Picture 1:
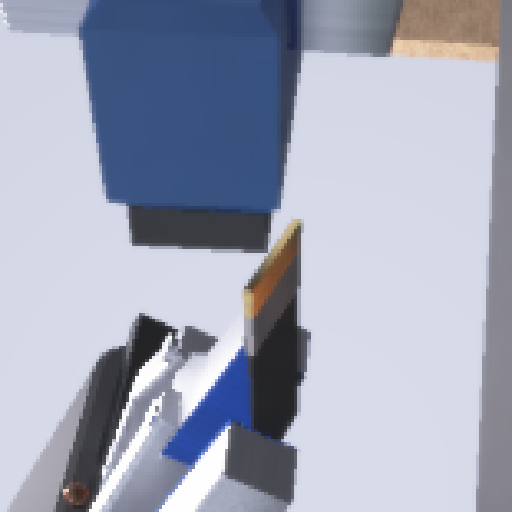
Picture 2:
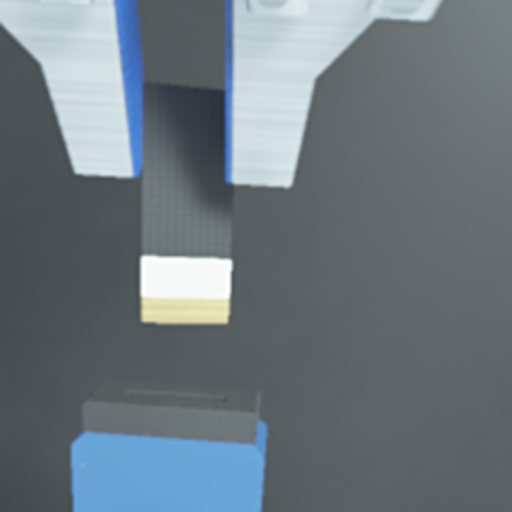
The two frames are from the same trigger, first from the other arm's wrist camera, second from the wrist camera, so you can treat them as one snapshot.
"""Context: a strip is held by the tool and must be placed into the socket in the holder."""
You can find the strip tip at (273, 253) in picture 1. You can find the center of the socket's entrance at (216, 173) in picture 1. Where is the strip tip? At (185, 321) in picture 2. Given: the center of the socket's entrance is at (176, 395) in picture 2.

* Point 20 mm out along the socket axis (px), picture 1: (224, 312)
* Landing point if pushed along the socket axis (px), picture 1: (271, 174)
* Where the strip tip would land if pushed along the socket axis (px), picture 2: (183, 385)
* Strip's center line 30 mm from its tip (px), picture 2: (190, 117)
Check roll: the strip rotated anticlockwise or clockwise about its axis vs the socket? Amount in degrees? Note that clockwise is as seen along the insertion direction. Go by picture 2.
Anticlockwise, 19°
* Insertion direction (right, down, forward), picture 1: [0.00, -0.63, -0.78]
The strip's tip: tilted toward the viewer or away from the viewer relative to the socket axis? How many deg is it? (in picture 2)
0°
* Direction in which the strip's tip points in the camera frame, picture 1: [0.00, -0.63, -0.78]
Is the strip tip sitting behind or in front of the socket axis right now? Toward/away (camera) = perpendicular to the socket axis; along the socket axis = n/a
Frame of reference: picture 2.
Behind
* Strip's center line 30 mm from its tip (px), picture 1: (276, 426)
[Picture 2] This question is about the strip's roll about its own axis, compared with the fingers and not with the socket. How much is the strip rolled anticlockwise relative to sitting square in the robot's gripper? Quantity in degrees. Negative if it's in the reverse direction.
19
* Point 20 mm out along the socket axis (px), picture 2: (179, 267)
